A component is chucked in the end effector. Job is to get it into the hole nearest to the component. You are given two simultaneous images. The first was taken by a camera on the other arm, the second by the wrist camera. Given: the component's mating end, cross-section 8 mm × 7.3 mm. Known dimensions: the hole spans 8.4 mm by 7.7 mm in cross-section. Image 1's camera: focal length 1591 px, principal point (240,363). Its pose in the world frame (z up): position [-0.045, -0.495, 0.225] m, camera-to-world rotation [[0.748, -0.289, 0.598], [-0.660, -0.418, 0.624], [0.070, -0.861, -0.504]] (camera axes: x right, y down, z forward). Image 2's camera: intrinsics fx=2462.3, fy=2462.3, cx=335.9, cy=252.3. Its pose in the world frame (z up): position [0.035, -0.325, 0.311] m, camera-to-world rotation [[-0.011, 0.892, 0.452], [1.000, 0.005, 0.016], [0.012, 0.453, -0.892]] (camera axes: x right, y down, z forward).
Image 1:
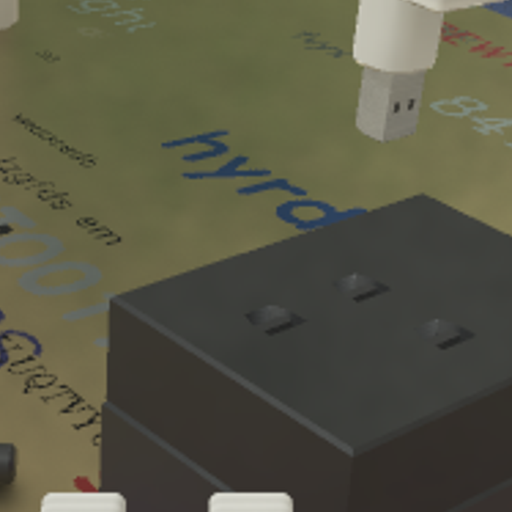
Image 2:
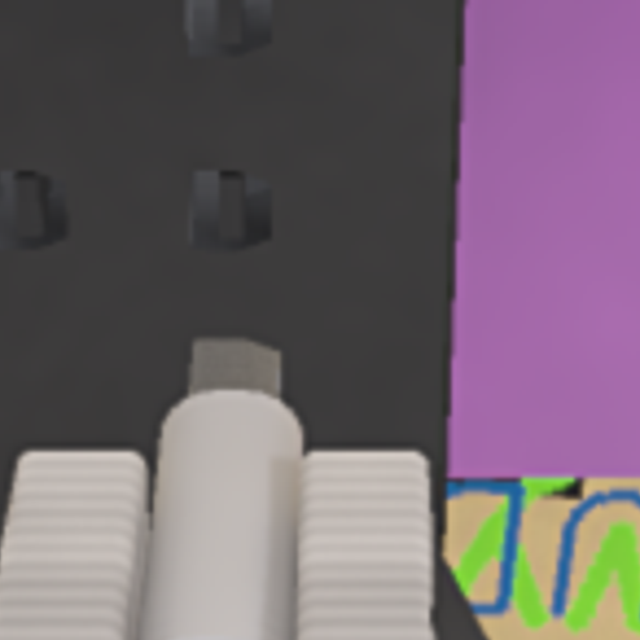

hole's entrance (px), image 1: (359,286)
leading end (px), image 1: (382,131)
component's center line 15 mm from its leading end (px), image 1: (396,43)
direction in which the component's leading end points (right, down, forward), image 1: [-0.10, 0.86, 0.50]
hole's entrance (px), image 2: (230,211)
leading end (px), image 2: (238,378)
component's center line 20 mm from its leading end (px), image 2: (228,511)
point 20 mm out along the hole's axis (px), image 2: (224,311)
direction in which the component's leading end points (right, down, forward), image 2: [0.00, -0.48, 0.88]
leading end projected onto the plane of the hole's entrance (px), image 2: (244,235)
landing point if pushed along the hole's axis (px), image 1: (364,280)
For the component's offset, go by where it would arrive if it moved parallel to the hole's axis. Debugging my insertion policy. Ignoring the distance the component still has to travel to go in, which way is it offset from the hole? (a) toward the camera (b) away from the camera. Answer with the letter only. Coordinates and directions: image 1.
b
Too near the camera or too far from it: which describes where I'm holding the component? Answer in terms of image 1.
Too far from it.
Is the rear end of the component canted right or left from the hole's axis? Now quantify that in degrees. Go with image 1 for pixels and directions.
1.7 deg right
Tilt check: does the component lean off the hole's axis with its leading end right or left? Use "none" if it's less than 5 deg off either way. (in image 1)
none
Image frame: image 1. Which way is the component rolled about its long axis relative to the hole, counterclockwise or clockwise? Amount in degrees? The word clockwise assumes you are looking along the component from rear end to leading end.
0.7 deg counterclockwise
